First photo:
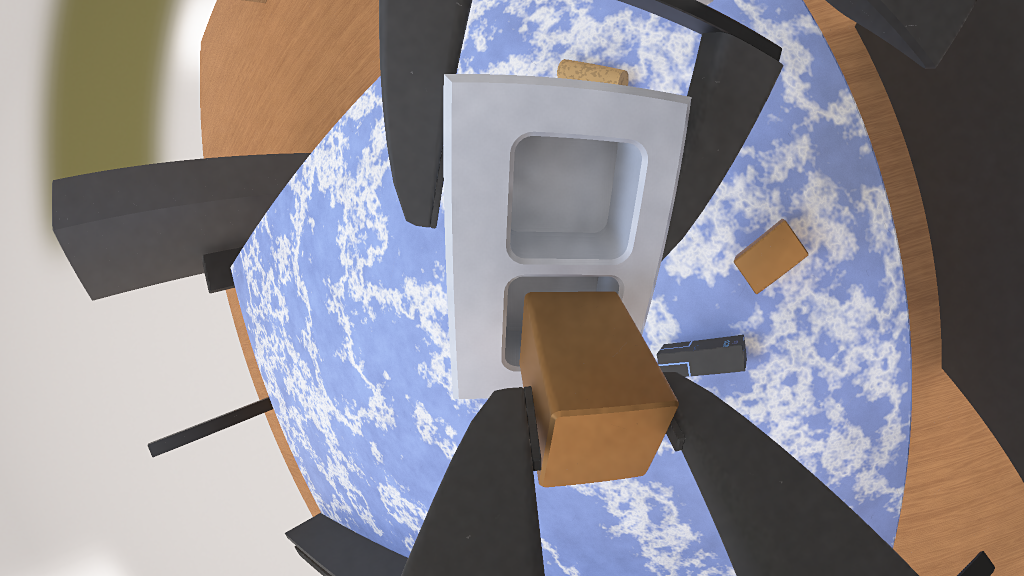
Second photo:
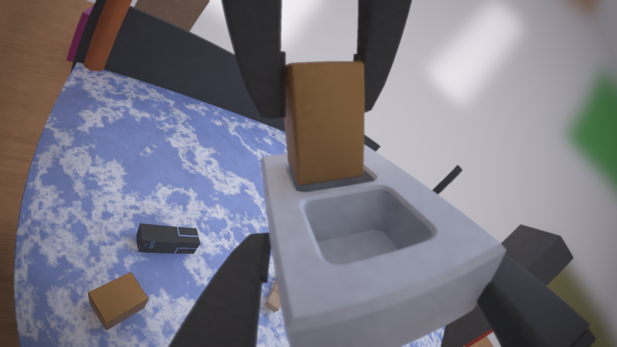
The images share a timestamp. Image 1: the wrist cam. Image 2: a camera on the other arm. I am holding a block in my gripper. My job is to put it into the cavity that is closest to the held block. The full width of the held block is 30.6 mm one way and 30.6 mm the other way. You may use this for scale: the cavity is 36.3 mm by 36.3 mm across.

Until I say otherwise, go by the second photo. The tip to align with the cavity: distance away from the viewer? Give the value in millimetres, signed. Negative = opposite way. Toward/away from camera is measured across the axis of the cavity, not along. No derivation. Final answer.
-0.6

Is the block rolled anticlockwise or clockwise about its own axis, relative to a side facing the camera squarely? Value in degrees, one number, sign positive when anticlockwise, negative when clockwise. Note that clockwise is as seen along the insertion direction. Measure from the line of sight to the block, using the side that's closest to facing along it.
+15

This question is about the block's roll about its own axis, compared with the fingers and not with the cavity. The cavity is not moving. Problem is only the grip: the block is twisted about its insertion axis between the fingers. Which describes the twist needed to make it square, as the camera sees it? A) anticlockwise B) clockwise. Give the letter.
A

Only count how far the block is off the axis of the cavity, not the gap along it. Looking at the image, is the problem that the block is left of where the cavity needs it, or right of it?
It's left of it.

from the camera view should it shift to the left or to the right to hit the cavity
to the right
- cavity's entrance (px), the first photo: (561, 326)
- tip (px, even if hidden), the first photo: (567, 329)
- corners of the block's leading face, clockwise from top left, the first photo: (527, 293), (615, 292), (600, 360), (521, 363)
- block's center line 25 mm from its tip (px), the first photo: (584, 381)
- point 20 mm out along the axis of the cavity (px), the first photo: (574, 366)
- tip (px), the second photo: (323, 169)
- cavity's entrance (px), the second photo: (327, 169)
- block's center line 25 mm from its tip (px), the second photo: (320, 118)
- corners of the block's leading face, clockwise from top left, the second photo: (289, 162), (340, 156), (362, 176), (299, 185)
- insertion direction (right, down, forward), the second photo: [0.06, 0.91, 0.41]
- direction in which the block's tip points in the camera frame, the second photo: [0.06, 0.91, 0.41]
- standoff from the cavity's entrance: 0.2 mm
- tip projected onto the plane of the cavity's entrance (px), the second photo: (323, 169)
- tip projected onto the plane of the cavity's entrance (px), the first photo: (566, 329)

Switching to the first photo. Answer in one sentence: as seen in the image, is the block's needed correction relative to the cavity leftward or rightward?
Its needed correction is leftward.

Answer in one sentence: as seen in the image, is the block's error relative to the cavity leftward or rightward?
Its error is rightward.
